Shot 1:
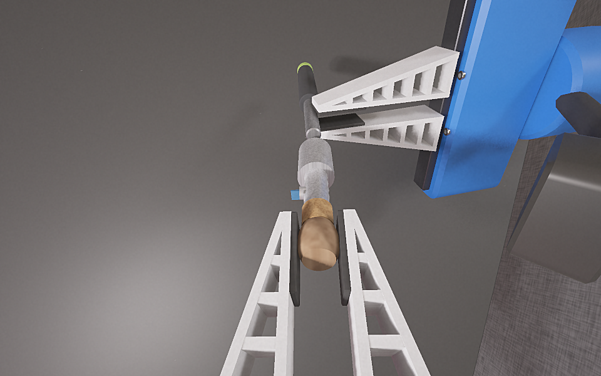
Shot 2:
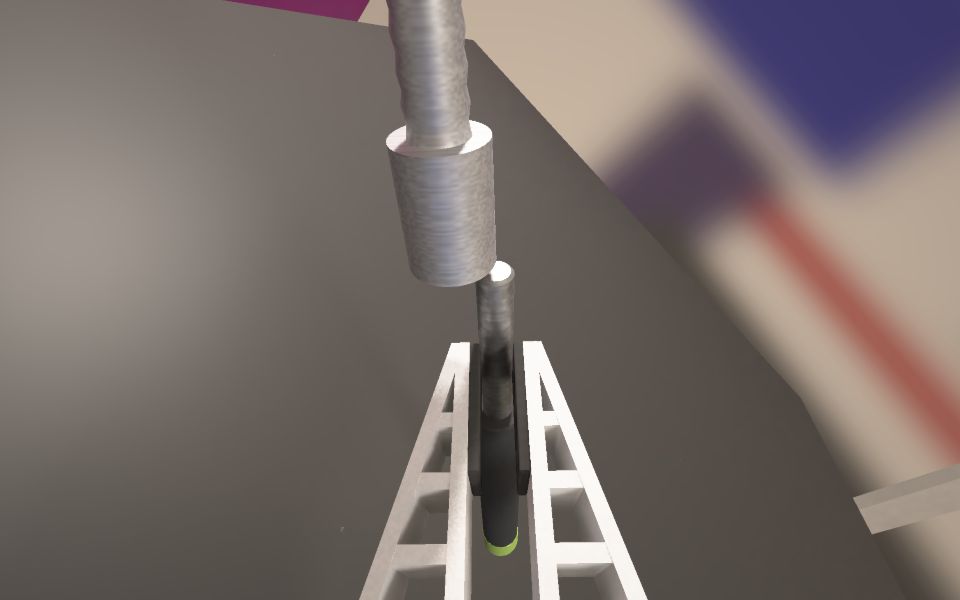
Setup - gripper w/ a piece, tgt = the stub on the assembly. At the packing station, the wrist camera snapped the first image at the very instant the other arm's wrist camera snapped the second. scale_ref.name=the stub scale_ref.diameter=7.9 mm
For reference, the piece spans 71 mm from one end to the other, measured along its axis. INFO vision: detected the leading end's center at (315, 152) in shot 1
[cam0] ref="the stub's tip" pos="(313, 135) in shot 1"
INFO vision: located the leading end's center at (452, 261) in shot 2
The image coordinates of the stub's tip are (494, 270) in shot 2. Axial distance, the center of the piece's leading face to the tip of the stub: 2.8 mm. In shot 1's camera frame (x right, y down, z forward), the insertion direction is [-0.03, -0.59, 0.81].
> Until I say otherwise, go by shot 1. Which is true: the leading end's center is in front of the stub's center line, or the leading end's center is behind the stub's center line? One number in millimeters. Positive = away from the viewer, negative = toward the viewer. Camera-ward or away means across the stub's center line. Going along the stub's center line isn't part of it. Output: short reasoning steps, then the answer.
Shot 1: leading end at (315, 152), stub at (313, 135)
Shot 2: leading end at (452, 261), stub at (494, 270)
Let g be the gap along the axis, d the offset away from shot 1's camera, and s the offset to the right in shot 1
s ≈ -0.4 mm
In shot 1 it looks 8.5 mm out along the axis: 0.42 g + 0.91 d = 8.5
In shot 2 it looks 2.0 mm out along the axis: 0.78 g - 0.05 d - 0.62 s = 2.0
Solving: g = 2.8 mm, d = 8.1 mm
Answer: 8.1

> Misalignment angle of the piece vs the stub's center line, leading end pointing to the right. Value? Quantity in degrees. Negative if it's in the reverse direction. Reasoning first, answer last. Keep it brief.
Leading end at (315, 152)
50 mm back along its center line: (317, 215)
If it were straight, that would be at (322, 214)
The difference has a component of 5.8 px to the left
At about 2.62 px/mm, that's 5.8 / 2.62 = 2.2 mm
Its tail end leans asin(2.2 / 50) = 3° that way, so its leading end points to the right
Answer: 3
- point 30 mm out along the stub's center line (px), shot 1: (317, 165)
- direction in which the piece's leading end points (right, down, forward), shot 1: [0.01, -0.60, 0.80]
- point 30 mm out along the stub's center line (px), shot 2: (491, 117)
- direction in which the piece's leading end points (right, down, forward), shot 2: [0.04, 0.76, 0.65]
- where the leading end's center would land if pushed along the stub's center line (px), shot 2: (454, 272)
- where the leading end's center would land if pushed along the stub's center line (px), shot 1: (314, 149)

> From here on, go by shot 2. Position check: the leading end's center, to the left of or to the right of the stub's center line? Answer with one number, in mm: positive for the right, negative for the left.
-8.1

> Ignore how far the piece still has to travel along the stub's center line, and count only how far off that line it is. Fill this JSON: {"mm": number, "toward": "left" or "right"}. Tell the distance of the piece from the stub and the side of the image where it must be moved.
{"mm": 8.1, "toward": "right"}
